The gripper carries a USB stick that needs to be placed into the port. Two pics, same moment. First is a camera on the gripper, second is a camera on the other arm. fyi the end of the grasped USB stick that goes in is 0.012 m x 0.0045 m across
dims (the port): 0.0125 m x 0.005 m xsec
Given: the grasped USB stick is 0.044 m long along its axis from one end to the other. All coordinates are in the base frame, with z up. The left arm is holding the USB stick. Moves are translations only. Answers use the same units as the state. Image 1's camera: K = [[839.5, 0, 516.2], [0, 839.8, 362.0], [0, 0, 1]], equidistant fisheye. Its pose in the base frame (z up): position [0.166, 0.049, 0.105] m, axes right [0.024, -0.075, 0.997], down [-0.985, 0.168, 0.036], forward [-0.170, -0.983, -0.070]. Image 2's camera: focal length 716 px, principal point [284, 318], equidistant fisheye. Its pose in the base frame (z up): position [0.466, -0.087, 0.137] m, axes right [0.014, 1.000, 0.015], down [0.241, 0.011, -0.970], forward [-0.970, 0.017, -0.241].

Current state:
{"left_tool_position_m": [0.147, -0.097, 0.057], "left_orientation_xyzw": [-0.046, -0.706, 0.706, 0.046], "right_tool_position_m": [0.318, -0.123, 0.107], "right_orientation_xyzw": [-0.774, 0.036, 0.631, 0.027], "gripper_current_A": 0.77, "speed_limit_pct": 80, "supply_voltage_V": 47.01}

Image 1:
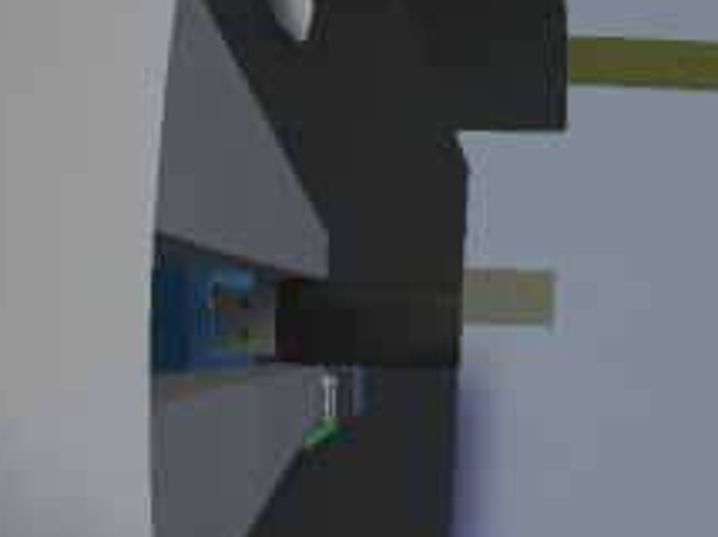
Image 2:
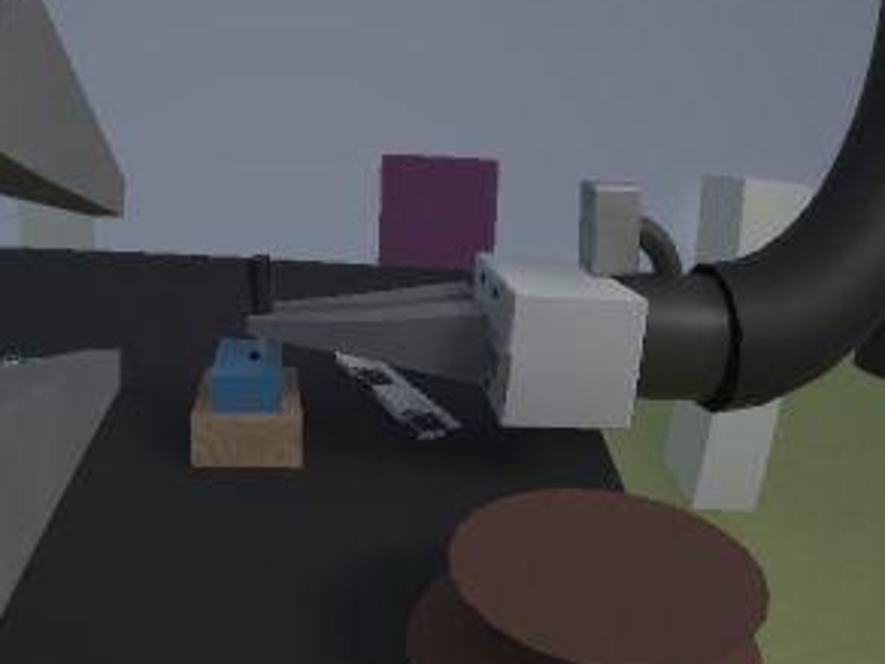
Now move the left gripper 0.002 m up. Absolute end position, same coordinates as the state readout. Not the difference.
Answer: [0.147, -0.097, 0.059]
